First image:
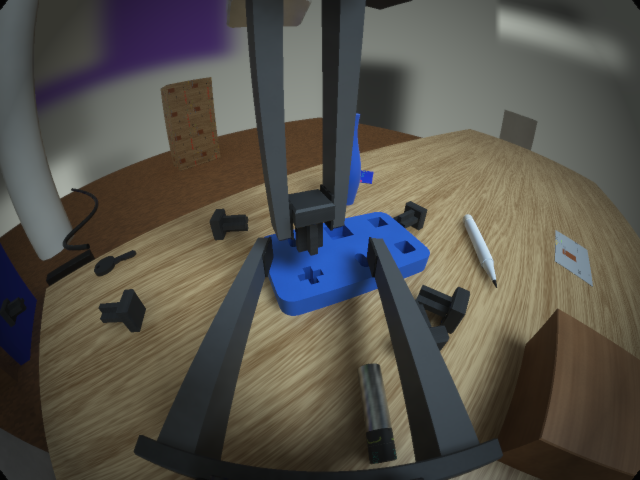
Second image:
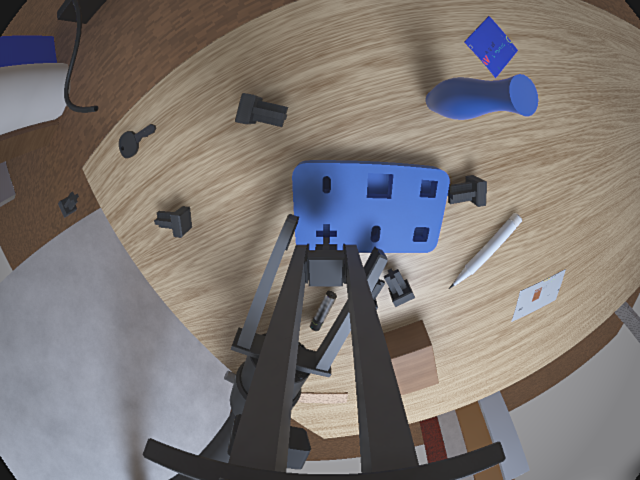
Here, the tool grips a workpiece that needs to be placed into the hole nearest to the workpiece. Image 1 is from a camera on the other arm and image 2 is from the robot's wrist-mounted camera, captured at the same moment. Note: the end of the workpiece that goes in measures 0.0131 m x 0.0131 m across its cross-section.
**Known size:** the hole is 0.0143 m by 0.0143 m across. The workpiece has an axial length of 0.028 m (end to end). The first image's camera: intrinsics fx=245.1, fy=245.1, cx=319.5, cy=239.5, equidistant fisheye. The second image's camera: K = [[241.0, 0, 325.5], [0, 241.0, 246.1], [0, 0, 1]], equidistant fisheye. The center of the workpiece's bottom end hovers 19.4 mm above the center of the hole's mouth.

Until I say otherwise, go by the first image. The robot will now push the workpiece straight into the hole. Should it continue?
Yes. It's lined up and straight, so guide it straight in.
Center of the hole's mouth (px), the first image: (310, 275)
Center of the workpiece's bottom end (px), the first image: (309, 247)
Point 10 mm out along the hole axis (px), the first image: (310, 261)
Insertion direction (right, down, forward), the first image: [0.00, 0.81, 0.59]
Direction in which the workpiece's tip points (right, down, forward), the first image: [0.00, 0.81, 0.59]
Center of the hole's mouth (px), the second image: (326, 233)
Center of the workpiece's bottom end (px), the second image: (326, 246)
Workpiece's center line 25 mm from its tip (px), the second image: (325, 270)
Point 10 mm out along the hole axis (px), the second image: (326, 240)
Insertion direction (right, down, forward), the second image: [0.01, -0.48, 0.87]
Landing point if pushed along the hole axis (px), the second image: (326, 233)
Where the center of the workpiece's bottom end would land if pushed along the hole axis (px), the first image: (310, 274)
